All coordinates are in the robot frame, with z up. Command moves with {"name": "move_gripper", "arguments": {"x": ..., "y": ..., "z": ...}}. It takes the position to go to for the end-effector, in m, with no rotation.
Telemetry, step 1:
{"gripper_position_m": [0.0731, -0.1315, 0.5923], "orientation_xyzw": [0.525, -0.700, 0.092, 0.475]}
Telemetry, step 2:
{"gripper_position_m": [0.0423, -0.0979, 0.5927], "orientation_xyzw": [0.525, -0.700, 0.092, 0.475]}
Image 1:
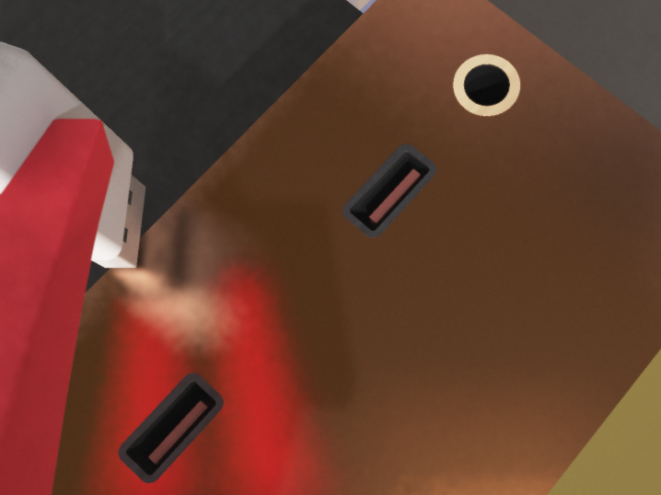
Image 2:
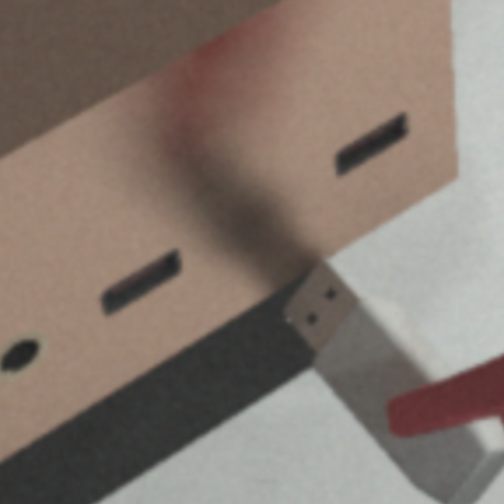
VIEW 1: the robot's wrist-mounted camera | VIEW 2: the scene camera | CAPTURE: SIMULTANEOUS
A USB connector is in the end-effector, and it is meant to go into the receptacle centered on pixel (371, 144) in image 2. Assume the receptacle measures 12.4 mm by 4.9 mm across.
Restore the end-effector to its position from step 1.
{"name": "move_gripper", "arguments": {"x": 0.0731, "y": -0.1315, "z": 0.5923}}
